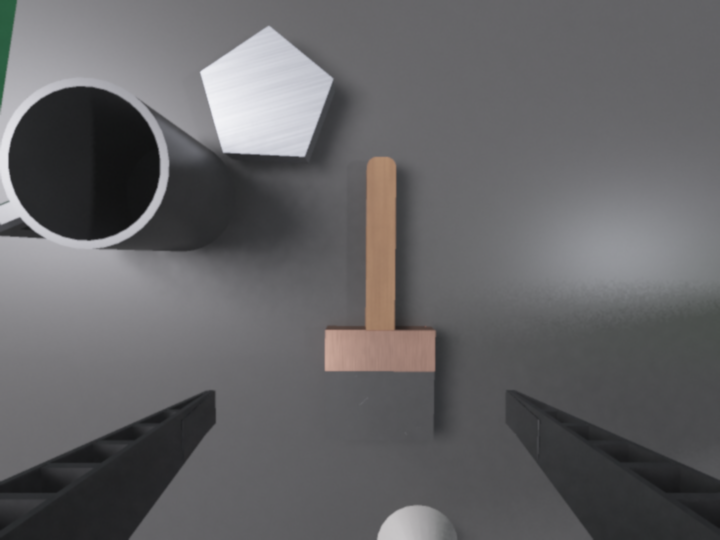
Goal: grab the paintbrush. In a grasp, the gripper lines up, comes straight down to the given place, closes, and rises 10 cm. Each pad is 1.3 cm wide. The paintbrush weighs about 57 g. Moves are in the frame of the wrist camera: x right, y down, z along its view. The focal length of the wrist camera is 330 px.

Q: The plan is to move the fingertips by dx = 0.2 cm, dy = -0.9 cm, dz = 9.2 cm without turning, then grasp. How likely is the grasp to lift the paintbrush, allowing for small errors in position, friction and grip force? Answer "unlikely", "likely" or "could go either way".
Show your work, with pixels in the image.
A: Open fingertips: [279, 334] and [446, 334]
Their height above the table: 0.4 cm
Way in: clear.
The fingers overlap it by 0.9 cm from their tips.
Width at the pads: 6.9 cm
Once gripped, the pads press on it head-on.
Weight: about 57 g
Center of mass: [379, 337], 0.3 cm horizontally from the middle of where it's gripped
The pads can hold that.
Answer: likely
